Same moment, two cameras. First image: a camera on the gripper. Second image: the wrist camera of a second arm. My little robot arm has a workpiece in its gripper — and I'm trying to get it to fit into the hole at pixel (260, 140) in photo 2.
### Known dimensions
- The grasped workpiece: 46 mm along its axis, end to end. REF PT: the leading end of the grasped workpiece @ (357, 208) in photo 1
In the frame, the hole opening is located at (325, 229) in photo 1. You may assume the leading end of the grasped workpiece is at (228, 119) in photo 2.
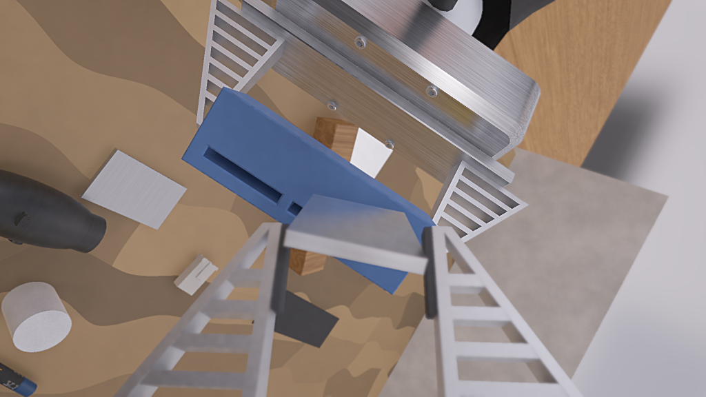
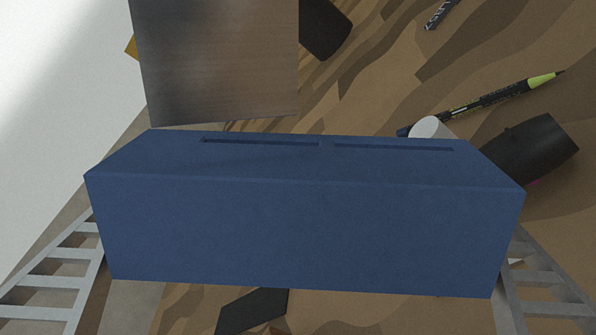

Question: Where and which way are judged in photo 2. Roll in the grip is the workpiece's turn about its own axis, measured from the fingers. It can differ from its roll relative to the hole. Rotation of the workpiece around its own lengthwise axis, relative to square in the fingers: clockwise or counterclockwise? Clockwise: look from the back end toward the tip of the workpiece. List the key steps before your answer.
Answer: Across its tip, its midline runs from (151, 125) to (295, 113)
Square in the fingers, that would run from (152, 129) to (290, 110)
So it's rolled about 11° clockwise
Answer: Clockwise
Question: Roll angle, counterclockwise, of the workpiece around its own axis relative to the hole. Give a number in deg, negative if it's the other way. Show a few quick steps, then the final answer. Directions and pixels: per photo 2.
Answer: Across its tip, its midline runs from (151, 125) to (295, 113)
Matched to the hole, that would run from (158, 117) to (299, 120)
So it's rolled about 22° counterclockwise
Answer: +22
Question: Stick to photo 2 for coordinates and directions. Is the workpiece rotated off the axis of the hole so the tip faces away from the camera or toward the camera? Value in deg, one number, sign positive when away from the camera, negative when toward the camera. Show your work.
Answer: If it were straight, the workpiece would be seen about 73° from end-on
It's seen about 74° from end-on
Its back end leans 74 - 73 = 1° away from the camera, so its tip points toward the camera
Answer: -1
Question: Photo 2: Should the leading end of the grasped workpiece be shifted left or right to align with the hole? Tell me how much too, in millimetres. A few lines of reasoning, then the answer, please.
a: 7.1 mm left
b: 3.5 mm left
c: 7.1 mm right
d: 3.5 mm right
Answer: Tip at (228, 119), hole at (260, 140)
Gap along the axis ≈ 9.7 mm
Pushed straight in, it lands at (231, 162)
Its miss has a component of 30.5 px left
Scale that way ≈ 4.28 px/mm
Offset = 30.5 / 4.28 = 7.1 mm
Answer: c
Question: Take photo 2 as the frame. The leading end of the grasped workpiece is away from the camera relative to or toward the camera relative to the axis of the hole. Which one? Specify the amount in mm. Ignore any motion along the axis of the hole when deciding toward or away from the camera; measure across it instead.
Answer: Toward, 12.8 mm
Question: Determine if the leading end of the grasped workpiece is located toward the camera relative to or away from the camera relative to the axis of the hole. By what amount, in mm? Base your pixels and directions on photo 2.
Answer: Toward, 12.8 mm
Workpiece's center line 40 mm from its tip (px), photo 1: (356, 244)
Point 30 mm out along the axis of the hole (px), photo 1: (314, 255)
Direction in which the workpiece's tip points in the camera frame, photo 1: [0.02, -0.17, 0.98]
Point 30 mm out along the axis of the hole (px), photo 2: (256, 10)
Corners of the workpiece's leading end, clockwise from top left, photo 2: (152, 123), (293, 111), (298, 115), (151, 128)
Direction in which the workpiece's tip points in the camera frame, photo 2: [0.00, 0.91, 0.41]
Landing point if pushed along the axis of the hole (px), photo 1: (358, 203)
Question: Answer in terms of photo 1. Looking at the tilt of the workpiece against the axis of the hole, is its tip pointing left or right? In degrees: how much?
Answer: 0°
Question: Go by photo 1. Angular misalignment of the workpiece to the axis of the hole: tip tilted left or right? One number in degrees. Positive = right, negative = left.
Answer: 0
